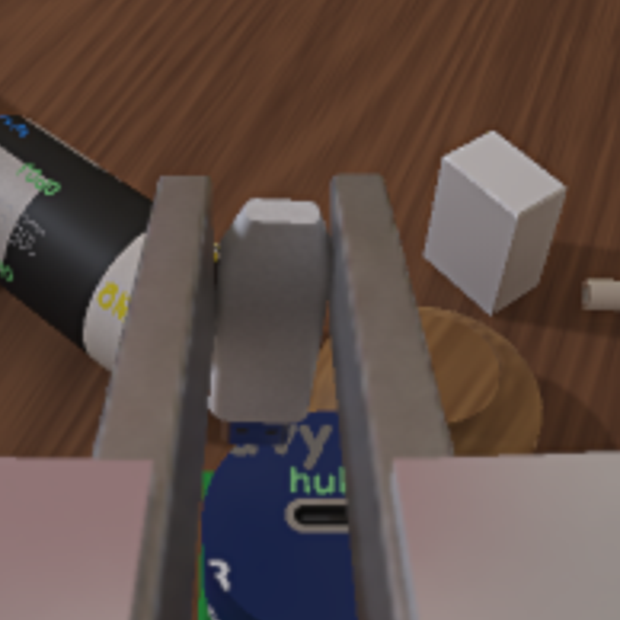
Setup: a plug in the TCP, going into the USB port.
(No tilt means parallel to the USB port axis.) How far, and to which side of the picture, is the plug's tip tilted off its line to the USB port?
2° to the left
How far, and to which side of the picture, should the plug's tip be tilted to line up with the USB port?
2° to the right
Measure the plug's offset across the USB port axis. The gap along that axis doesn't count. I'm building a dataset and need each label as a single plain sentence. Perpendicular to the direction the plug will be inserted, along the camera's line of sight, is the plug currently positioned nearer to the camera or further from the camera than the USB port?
It is positioned further from the camera.
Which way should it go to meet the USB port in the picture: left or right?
Right
